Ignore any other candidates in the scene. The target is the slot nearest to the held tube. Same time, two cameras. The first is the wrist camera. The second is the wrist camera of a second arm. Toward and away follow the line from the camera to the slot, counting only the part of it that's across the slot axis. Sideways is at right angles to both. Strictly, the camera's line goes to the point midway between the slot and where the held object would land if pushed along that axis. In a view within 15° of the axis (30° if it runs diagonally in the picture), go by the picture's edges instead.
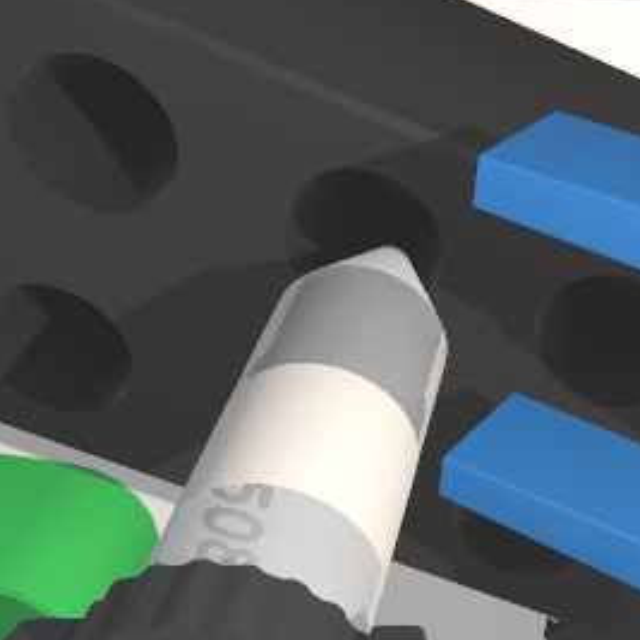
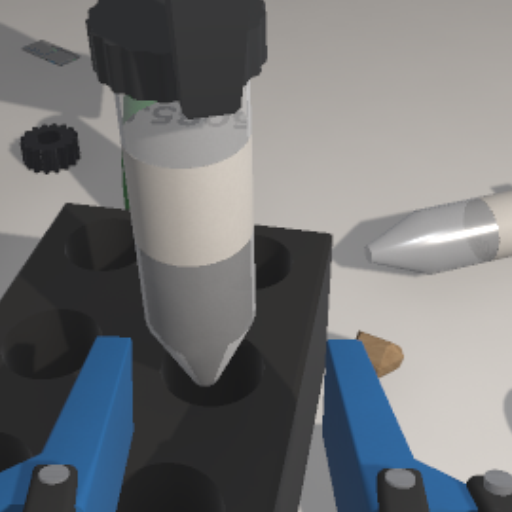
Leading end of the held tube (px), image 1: (390, 263)
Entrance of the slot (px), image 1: (363, 244)
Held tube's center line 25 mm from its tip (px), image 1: (358, 346)
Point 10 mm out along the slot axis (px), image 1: (346, 273)
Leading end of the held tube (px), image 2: (205, 376)
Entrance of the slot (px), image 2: (212, 366)
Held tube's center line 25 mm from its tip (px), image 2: (200, 305)
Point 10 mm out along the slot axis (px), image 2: (210, 338)
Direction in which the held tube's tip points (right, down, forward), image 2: [0.04, 0.79, 0.62]
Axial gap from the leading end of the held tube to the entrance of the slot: 1.9 mm
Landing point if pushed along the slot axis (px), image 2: (206, 381)
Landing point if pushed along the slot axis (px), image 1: (392, 258)
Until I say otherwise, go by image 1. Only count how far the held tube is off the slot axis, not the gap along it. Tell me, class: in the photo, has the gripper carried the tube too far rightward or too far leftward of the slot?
It has carried it too far rightward.
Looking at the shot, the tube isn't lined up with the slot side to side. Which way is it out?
Right
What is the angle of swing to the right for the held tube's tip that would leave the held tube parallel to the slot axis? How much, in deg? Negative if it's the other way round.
+2.9
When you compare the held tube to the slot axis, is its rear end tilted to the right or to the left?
Right
